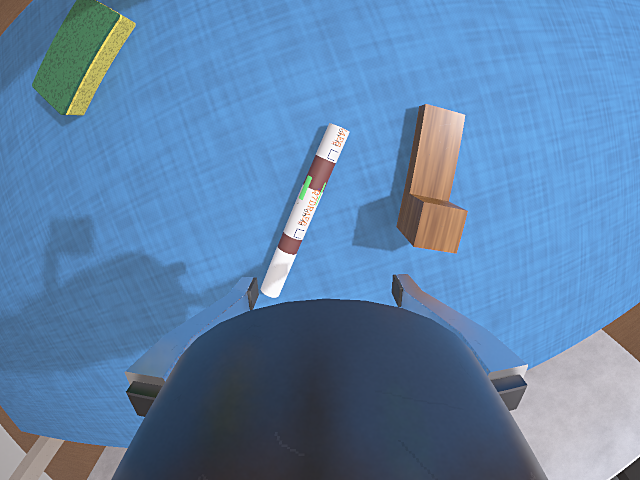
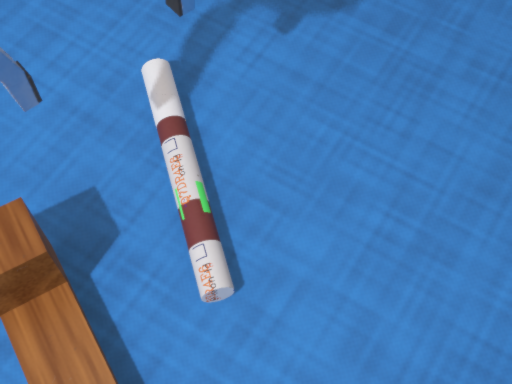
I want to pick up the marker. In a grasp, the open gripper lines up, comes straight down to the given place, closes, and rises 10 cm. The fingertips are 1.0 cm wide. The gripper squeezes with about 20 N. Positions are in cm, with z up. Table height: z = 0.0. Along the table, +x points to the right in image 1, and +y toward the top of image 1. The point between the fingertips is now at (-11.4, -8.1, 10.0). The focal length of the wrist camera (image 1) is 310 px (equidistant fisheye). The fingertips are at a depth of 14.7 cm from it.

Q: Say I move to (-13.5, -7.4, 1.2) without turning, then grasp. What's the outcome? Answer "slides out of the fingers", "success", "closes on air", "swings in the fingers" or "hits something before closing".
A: slides out of the fingers

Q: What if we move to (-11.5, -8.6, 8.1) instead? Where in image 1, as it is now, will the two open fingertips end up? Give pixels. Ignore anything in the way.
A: (263, 279) and (382, 276)

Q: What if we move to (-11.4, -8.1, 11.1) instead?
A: (253, 296) and (396, 293)

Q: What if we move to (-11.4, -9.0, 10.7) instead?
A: (256, 310) and (393, 307)

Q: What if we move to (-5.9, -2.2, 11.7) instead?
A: (385, 165) and (525, 172)

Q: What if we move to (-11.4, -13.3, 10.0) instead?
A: (266, 367) and (382, 365)

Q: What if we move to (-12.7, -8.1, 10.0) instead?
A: (233, 285) and (366, 283)

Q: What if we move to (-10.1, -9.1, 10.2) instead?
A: (286, 306) and (416, 302)

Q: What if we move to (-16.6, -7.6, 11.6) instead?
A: (148, 287) and (280, 290)
